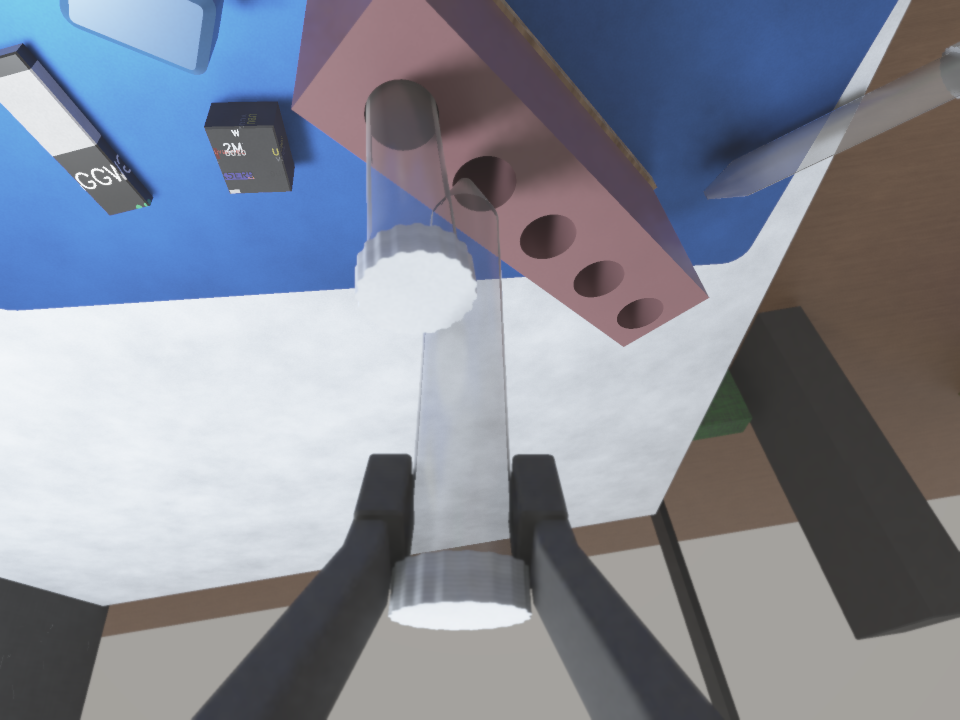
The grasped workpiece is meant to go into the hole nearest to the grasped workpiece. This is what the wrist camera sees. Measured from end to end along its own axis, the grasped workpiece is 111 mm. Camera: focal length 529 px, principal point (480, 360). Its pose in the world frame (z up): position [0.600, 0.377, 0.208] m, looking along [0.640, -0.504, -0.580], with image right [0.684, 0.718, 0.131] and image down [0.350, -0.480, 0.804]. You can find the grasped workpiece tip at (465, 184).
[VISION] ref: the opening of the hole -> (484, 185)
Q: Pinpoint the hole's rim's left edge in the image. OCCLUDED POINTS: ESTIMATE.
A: (452, 192)
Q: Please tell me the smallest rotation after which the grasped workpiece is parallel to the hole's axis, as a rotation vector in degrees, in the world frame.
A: [-5, 5, 0]
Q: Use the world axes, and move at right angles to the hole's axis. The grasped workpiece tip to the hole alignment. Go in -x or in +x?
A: +x
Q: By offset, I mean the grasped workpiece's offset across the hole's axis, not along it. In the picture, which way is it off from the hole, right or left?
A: left
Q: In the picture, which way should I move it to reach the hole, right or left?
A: right
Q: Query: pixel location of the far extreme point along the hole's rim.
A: (489, 210)
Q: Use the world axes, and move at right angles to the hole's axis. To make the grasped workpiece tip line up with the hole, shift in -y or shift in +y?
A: +y
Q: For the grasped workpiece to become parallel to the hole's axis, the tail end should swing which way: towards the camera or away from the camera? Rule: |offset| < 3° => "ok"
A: ok
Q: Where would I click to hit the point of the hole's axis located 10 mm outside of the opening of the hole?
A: (489, 207)
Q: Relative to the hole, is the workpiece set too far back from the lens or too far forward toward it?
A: Too far forward toward the lens, 4 mm.
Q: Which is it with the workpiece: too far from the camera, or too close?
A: Too close to the camera, 4 mm.
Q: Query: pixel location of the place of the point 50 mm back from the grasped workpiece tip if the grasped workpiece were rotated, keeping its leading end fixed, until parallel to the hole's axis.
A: (490, 320)
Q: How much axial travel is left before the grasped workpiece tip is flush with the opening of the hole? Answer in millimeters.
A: 3 mm
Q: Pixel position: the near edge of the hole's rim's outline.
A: (479, 156)
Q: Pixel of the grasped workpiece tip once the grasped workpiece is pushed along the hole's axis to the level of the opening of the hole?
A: (464, 178)
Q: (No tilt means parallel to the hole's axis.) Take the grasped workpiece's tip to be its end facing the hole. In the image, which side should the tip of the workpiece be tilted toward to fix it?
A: Left
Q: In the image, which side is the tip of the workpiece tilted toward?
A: Right
